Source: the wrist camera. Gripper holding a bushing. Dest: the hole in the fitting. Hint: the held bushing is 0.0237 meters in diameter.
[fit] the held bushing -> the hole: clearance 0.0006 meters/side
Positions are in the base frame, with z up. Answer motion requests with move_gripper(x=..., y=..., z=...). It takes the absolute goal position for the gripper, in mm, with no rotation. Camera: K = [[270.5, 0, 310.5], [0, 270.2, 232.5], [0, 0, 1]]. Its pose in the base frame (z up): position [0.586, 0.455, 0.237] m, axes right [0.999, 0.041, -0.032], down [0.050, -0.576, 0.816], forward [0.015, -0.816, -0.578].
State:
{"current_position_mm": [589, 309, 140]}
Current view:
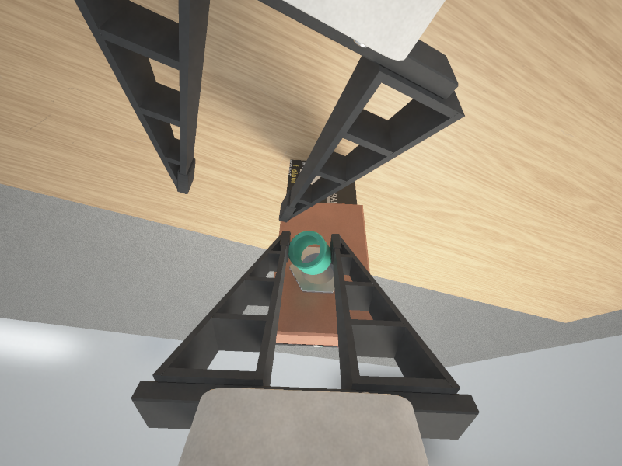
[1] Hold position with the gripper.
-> move_gripper(x=589, y=309, z=140)
